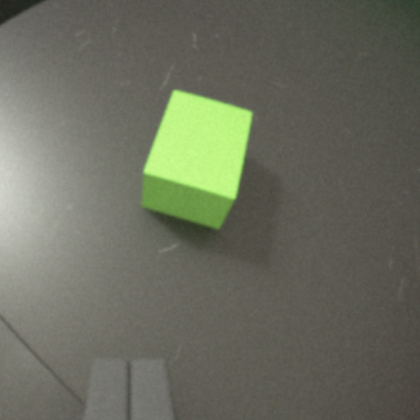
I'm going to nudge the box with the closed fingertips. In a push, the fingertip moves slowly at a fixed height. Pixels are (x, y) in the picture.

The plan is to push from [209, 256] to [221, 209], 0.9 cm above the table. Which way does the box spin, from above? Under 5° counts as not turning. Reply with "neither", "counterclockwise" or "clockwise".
counterclockwise
